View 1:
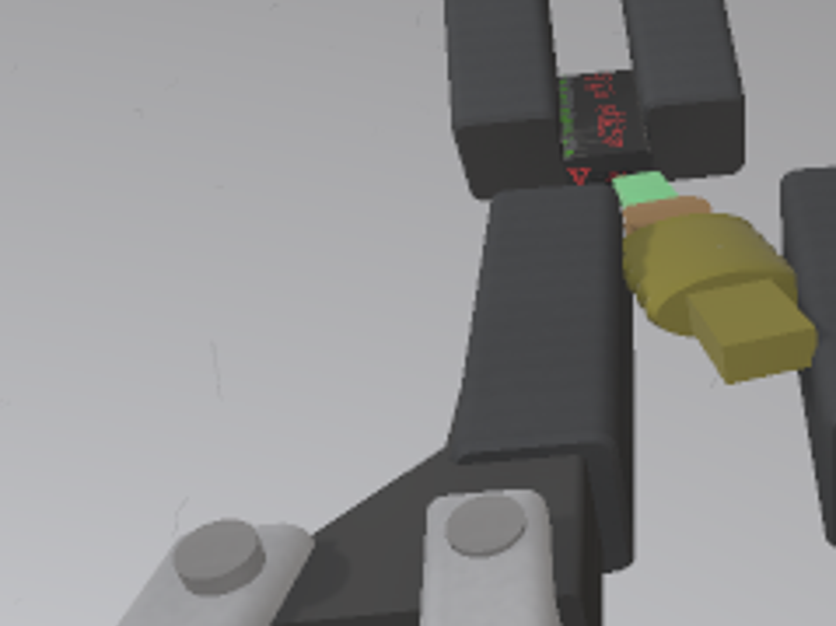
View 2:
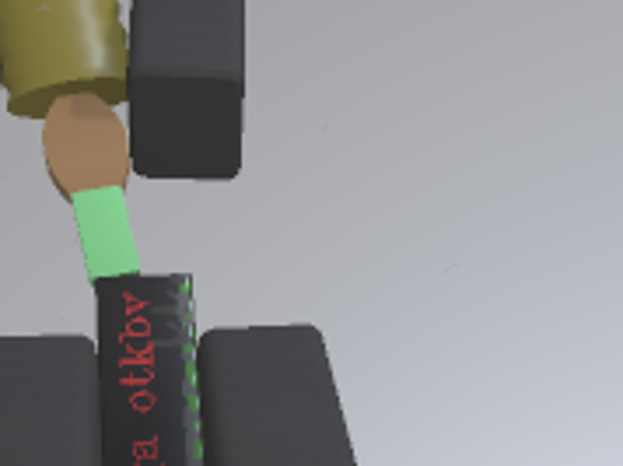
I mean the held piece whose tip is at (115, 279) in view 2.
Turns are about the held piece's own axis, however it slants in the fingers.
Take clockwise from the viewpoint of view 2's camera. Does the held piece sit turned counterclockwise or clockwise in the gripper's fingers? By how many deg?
1° clockwise
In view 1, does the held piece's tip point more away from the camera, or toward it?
away
